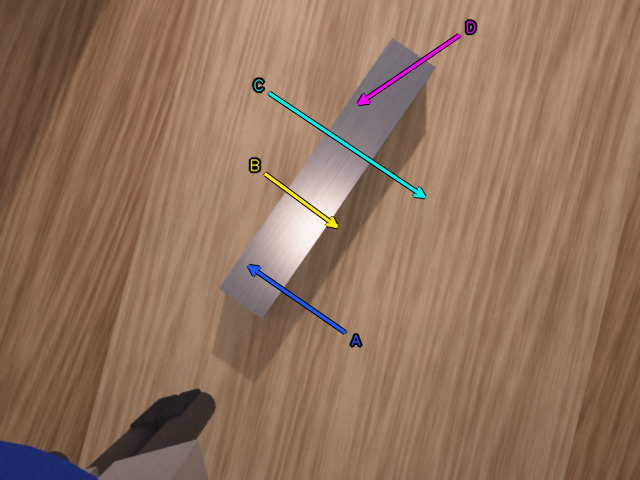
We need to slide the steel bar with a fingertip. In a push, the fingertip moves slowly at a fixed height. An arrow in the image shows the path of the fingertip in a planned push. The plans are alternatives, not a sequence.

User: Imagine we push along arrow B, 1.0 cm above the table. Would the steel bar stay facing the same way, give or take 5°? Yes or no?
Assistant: No

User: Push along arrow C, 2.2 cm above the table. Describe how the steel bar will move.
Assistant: It slides, and turns clockwise by about 45° (seen from above).

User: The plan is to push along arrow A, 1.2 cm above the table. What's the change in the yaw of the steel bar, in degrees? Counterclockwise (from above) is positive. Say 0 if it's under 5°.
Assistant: -17
